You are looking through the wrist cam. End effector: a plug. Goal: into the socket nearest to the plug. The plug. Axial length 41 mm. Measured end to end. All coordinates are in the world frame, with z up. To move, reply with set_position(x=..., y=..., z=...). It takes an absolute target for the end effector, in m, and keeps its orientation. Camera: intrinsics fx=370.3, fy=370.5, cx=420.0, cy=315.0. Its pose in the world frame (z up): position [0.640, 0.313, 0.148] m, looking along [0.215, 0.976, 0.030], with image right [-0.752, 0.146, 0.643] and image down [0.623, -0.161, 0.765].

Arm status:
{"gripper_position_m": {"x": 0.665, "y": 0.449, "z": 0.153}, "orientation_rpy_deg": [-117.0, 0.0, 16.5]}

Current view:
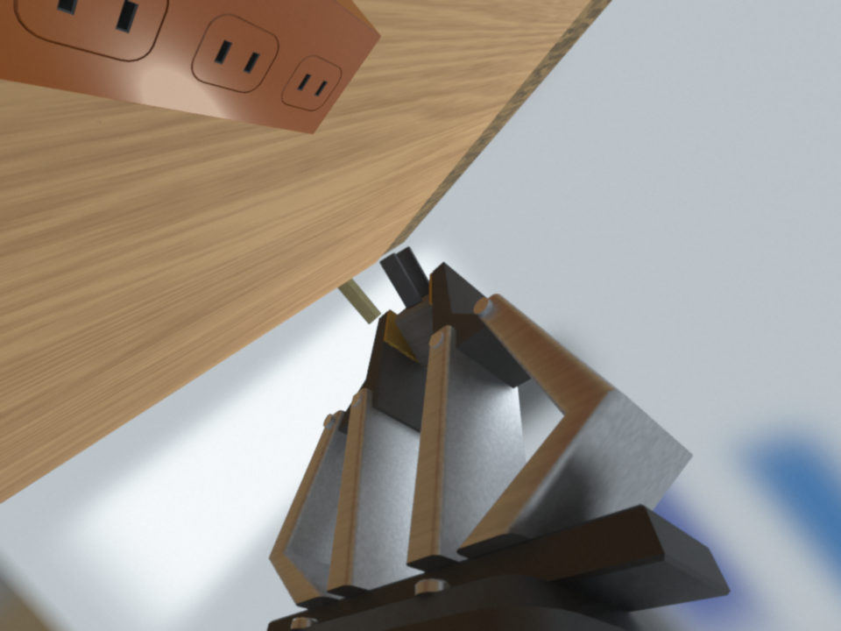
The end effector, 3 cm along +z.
set_position(x=0.665, y=0.449, z=0.183)
